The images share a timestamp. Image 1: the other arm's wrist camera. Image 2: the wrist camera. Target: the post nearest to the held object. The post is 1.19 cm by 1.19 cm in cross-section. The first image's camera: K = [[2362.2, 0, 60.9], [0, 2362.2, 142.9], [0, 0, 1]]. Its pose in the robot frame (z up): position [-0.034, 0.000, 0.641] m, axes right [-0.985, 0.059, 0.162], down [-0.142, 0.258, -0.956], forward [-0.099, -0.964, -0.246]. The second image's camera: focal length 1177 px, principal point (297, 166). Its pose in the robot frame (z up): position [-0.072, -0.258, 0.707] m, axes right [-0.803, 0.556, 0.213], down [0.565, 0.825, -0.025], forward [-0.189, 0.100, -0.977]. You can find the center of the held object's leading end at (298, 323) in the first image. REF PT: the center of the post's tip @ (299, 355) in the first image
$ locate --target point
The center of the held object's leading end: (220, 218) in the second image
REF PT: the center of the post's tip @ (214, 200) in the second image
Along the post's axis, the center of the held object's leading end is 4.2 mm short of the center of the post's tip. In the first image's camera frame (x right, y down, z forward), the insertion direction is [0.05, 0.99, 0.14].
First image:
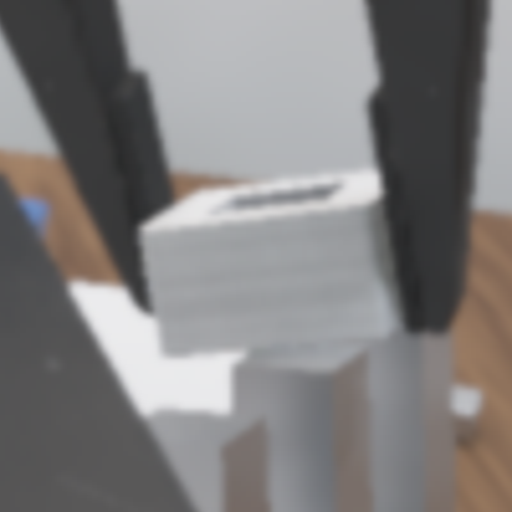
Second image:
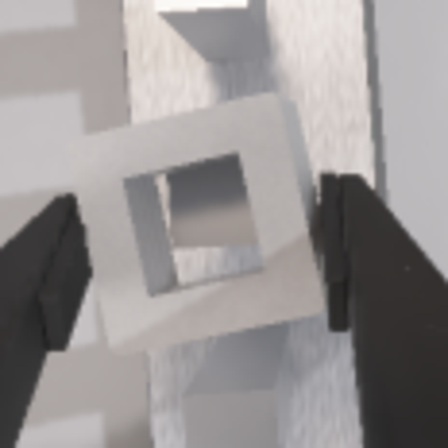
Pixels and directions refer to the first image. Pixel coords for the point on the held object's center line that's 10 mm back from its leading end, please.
(283, 234)
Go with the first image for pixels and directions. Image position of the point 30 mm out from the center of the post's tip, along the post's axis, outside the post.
(290, 87)
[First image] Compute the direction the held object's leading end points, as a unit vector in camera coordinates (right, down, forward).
[0.16, 0.98, 0.09]
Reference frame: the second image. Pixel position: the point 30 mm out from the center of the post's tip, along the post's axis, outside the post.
(188, 206)
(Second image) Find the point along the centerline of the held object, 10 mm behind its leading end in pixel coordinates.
(201, 223)
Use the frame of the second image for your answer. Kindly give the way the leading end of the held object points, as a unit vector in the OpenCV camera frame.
[0.15, -0.01, 0.99]
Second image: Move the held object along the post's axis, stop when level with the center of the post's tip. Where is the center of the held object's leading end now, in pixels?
(222, 217)
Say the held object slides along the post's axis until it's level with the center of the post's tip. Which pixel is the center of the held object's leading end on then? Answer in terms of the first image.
(299, 360)
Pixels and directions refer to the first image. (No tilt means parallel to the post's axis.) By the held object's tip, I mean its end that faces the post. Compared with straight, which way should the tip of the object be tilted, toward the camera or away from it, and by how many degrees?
Away from the camera, 2°
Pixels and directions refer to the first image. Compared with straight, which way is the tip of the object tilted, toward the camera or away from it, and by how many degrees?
Toward the camera, 2°
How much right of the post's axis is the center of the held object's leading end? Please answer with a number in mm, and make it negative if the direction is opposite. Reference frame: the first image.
0.0
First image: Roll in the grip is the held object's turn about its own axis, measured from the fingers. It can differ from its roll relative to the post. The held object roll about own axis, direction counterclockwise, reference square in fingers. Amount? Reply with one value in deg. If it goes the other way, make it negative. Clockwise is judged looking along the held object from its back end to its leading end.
9
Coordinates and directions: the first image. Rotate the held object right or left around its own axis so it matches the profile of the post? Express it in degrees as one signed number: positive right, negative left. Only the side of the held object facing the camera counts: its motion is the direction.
-9
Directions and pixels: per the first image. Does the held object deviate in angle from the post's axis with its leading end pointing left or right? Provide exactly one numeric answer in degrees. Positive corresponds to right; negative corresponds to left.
7
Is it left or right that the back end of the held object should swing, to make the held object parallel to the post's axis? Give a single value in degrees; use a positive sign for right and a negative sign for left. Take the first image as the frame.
7
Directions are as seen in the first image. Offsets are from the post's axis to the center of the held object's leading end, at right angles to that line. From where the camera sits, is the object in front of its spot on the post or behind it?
in front
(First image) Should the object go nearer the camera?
No
